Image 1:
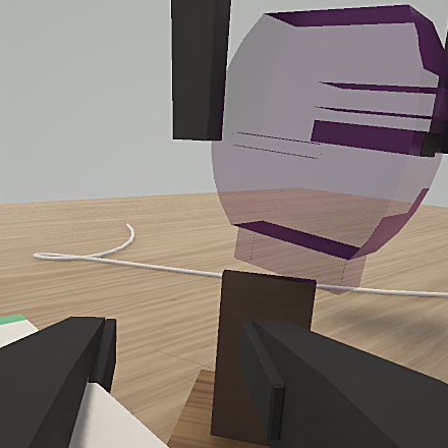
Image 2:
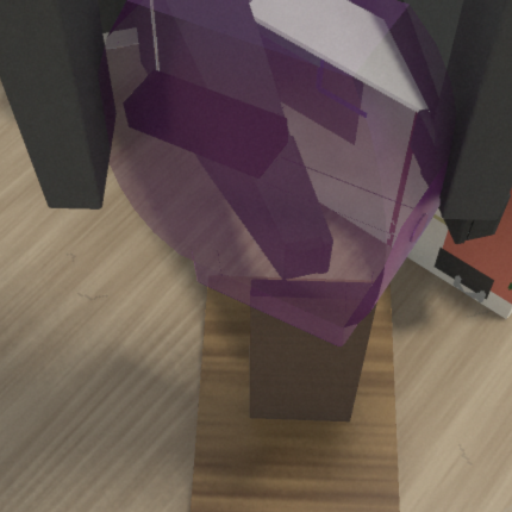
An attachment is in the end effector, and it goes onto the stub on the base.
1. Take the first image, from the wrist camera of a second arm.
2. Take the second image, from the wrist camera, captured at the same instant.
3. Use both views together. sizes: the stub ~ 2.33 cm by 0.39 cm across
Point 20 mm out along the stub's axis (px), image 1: (276, 197)
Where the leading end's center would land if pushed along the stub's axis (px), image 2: (281, 297)
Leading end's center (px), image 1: (293, 271)
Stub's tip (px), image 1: (268, 276)
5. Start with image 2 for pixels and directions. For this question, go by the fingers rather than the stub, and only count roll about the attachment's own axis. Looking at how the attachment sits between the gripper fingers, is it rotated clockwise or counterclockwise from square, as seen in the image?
Clockwise
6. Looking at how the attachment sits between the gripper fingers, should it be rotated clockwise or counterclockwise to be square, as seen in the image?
Counterclockwise
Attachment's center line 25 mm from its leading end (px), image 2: (276, 194)
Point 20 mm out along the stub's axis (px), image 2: (322, 216)
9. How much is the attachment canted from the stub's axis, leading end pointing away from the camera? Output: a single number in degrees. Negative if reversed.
-1
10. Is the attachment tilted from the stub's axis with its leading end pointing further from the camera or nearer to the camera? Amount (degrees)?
Nearer, 1°
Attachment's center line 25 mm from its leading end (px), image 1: (312, 172)
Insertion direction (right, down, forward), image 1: [-0.05, 0.96, 0.27]
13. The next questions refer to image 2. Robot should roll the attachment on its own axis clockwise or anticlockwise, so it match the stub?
anticlockwise
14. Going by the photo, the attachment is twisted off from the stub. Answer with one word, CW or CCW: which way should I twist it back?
CCW
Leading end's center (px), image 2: (282, 292)
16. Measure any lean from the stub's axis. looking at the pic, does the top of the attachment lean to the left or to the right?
left
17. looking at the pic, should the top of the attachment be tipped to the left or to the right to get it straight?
right
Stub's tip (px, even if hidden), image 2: (314, 289)
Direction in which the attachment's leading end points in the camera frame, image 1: [-0.12, 0.95, 0.30]
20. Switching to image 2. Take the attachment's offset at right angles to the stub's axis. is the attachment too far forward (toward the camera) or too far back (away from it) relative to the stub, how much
too far forward, 2.3 mm
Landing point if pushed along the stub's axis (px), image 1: (292, 277)
